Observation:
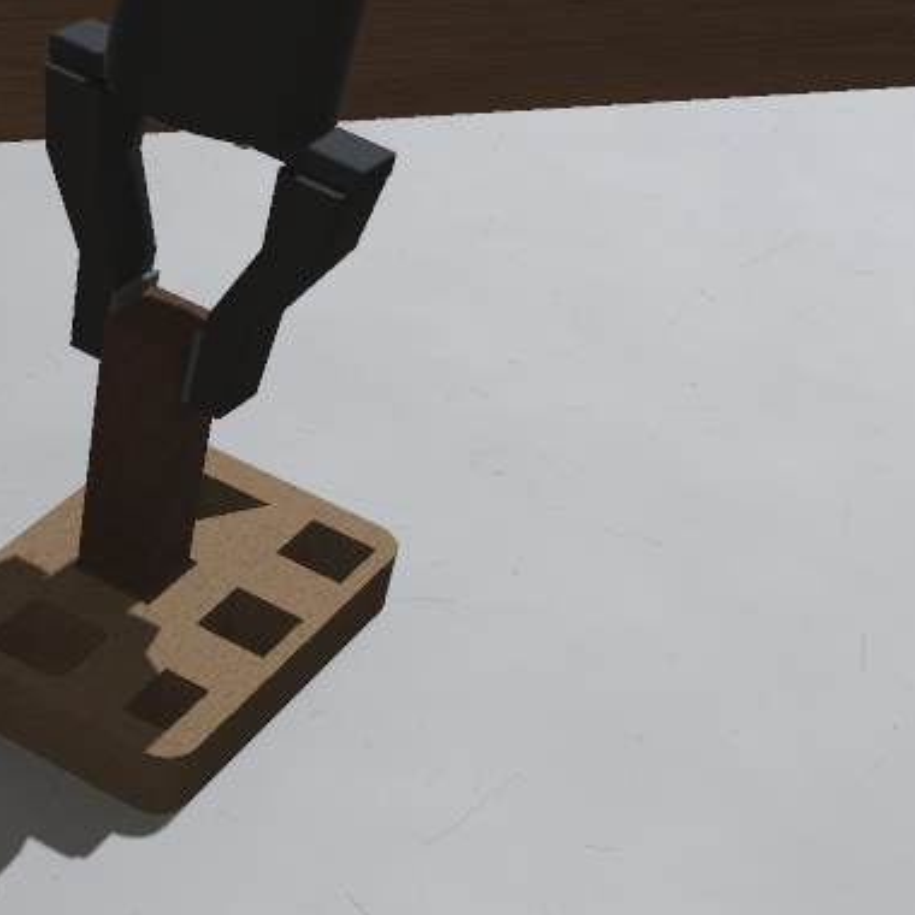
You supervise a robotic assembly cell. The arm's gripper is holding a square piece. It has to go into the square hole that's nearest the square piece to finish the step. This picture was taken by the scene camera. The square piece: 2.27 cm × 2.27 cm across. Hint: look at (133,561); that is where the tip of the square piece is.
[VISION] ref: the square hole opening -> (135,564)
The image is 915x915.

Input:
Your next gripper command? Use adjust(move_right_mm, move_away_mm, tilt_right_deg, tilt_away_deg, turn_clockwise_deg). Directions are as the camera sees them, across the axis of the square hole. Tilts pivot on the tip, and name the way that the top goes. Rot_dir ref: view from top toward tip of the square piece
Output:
adjust(0.6, -0.7, 0, 0, 0)
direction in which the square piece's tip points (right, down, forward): [-0.11, 0.68, 0.72]
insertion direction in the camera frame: [-0.11, 0.69, 0.72]
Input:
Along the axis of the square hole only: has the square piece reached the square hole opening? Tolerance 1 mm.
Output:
yes
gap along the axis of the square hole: 0 mm
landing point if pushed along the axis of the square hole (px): (133,562)
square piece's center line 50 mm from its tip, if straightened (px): (153,408)
